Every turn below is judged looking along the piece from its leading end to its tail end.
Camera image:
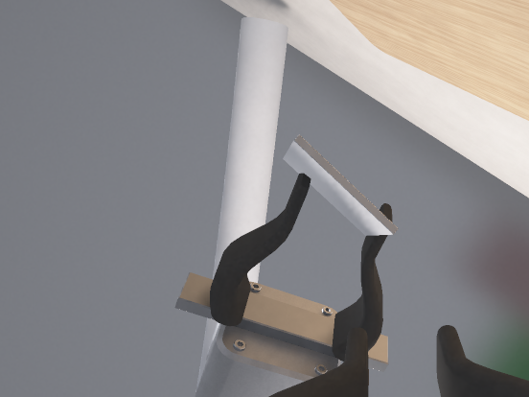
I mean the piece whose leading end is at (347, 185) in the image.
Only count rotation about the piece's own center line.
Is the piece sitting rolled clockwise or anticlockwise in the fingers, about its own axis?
Clockwise
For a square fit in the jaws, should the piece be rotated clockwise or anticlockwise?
Anticlockwise
